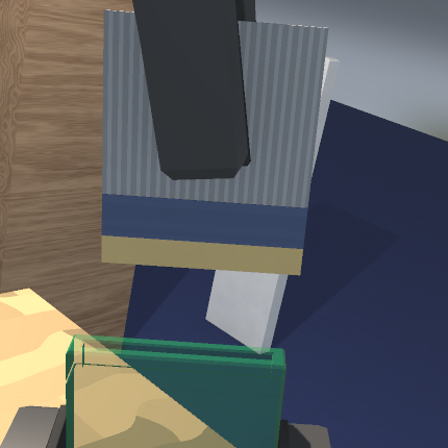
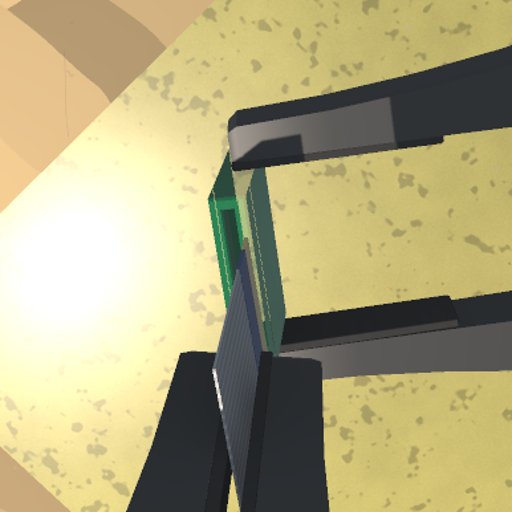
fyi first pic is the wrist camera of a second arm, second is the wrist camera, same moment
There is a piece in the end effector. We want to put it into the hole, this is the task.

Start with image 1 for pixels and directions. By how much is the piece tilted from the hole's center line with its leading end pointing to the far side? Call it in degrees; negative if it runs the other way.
1
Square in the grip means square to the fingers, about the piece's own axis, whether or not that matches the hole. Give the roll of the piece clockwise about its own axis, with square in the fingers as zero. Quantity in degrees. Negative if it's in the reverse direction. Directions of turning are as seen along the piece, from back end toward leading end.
-12
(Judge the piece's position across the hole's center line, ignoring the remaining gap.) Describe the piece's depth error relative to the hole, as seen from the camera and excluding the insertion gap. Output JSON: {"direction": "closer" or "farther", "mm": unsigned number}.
{"direction": "closer", "mm": 5.5}
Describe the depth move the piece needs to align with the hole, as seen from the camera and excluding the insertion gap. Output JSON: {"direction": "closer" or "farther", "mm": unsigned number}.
{"direction": "farther", "mm": 5.5}
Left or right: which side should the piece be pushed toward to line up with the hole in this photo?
left
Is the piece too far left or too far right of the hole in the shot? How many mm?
Right, 2.7 mm
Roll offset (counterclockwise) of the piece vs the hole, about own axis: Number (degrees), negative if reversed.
1
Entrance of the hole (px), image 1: (178, 349)
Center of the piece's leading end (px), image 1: (201, 268)
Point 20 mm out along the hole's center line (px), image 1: (184, 227)
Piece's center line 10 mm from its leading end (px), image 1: (205, 200)
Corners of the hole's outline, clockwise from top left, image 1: (84, 340), (272, 353), (272, 359), (82, 345)
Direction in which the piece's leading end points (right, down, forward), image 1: [-0.08, 0.92, 0.38]
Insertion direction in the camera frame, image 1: [-0.08, 0.93, 0.36]
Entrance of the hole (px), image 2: (241, 294)
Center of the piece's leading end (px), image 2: (261, 325)
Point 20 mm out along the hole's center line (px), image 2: (223, 361)
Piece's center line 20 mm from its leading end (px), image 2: (247, 406)
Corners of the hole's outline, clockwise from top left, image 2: (222, 210), (234, 209), (259, 372), (248, 373)
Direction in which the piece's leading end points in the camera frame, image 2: [0.00, -0.31, 0.95]
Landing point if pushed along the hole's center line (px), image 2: (272, 274)
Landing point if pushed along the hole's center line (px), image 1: (195, 369)
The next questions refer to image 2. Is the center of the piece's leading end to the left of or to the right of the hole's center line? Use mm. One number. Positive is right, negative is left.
4.0
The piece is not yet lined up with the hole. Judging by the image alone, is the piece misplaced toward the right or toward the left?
Toward the right
